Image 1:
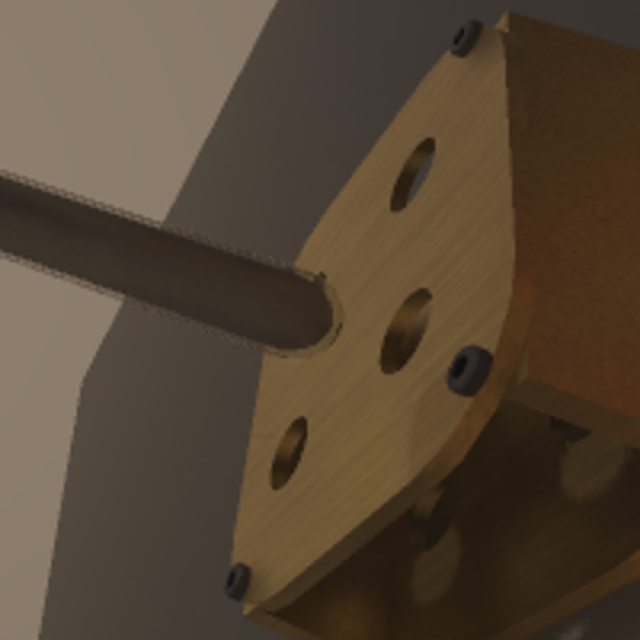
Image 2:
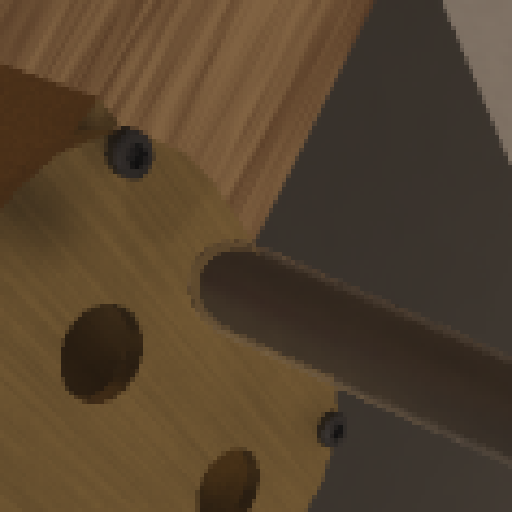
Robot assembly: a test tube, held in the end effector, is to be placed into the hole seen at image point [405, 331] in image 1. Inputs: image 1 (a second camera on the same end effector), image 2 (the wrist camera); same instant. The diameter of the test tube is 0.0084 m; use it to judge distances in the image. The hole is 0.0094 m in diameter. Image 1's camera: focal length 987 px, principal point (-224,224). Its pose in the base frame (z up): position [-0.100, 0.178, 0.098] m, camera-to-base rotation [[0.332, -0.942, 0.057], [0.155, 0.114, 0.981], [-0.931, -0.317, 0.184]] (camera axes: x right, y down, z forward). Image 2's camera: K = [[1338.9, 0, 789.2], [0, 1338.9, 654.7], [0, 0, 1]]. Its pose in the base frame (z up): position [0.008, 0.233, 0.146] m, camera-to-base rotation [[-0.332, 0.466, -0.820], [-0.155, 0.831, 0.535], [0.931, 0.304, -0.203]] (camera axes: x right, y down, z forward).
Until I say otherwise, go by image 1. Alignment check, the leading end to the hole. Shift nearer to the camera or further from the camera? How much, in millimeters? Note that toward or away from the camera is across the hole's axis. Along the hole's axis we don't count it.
9.9 mm further

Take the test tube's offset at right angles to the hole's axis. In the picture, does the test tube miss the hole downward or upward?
It misses downward in the picture.

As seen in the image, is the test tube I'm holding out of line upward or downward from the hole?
downward

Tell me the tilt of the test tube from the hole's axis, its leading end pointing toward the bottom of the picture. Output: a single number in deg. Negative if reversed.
-2

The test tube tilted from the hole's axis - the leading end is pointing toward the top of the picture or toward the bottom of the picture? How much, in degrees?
2 degrees up

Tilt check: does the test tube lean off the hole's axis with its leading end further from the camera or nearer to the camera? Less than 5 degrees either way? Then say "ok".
ok

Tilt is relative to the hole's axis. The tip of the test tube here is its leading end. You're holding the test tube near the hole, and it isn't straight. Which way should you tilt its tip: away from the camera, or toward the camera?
away
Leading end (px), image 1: (339,330)
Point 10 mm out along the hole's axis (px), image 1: (301,292)
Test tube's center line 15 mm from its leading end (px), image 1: (173,272)
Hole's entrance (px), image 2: (102,354)
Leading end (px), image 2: (201,272)
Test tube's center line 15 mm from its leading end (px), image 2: (344,336)
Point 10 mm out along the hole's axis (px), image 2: (190,390)
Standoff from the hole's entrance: 8.3 mm
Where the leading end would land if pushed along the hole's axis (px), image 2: (127,244)
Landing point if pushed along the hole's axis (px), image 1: (434,366)

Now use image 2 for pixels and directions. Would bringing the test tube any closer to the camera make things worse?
Yes

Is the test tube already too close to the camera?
Yes
